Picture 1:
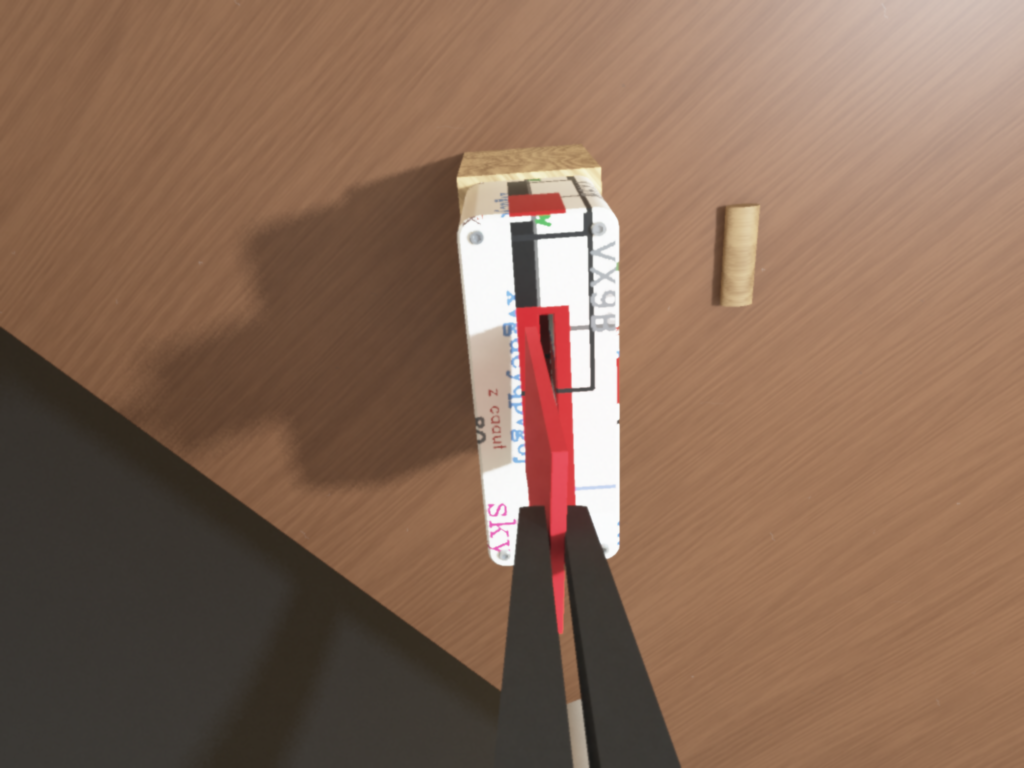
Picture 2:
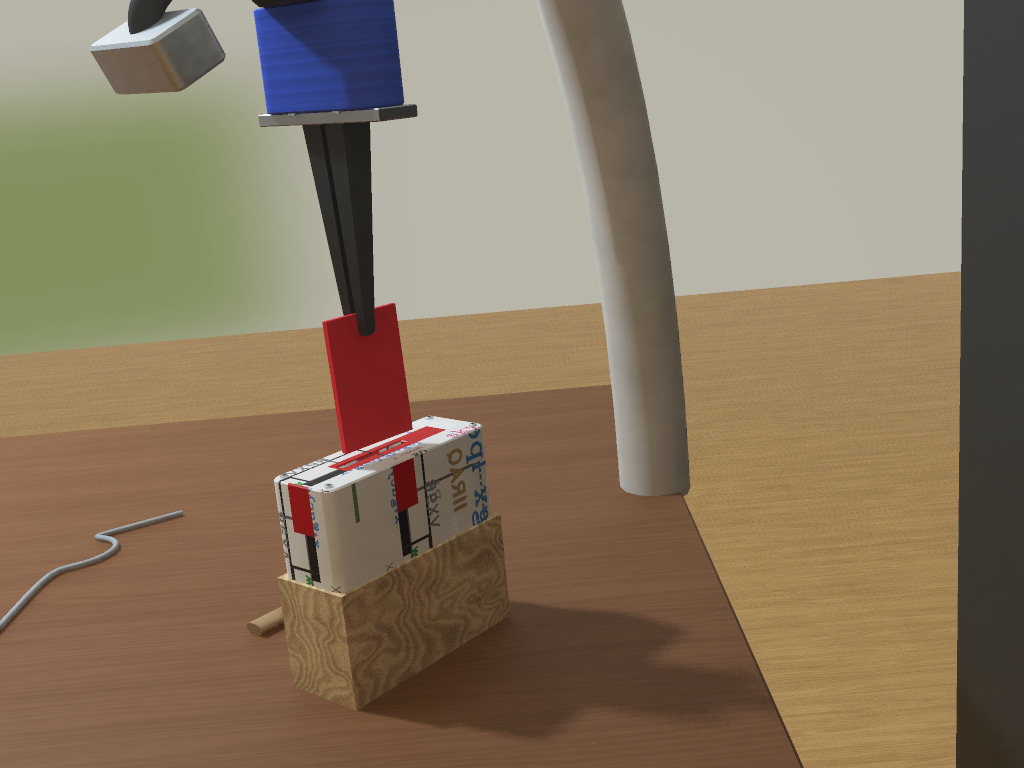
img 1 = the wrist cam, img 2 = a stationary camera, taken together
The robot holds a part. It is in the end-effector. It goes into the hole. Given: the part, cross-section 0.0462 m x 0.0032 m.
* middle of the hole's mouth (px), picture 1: (549, 389)
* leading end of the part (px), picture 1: (530, 401)
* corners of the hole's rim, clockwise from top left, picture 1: (538, 315), (552, 314), (559, 455), (546, 456)
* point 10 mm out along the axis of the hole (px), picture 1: (551, 403)
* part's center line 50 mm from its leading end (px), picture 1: (548, 498)
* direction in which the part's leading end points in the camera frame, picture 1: [-0.06, -0.43, 0.90]
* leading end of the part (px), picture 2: (378, 441)
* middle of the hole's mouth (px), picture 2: (372, 453)
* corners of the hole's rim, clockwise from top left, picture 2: (337, 466), (400, 440), (406, 441), (342, 467)
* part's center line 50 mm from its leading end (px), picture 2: (364, 348)
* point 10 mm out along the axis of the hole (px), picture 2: (370, 435)
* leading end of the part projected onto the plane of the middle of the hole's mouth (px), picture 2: (380, 455)
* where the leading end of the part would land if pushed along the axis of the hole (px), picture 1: (529, 389)

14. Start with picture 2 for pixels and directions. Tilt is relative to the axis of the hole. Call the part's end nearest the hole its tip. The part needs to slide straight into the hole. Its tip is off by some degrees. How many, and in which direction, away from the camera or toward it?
2 degrees, toward the camera.

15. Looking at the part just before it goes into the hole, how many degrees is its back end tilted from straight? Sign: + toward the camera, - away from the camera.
-2°

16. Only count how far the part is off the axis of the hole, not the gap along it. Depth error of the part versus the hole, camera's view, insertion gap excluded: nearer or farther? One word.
nearer

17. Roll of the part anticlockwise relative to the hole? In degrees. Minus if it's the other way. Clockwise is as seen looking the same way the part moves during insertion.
-3
